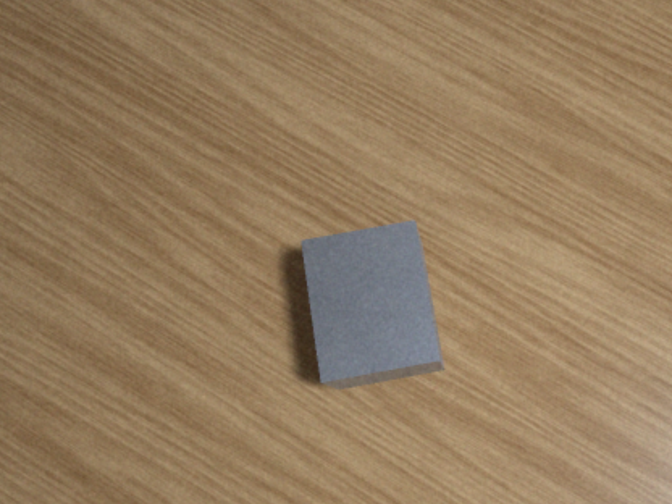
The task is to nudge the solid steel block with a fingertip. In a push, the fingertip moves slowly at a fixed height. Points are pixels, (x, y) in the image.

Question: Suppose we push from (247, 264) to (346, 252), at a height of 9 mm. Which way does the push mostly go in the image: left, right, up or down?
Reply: right

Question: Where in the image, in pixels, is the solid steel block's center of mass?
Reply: (375, 307)

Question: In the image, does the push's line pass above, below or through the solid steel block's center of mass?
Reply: Above it

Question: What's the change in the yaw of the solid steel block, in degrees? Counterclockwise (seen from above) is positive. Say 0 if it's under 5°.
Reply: -39
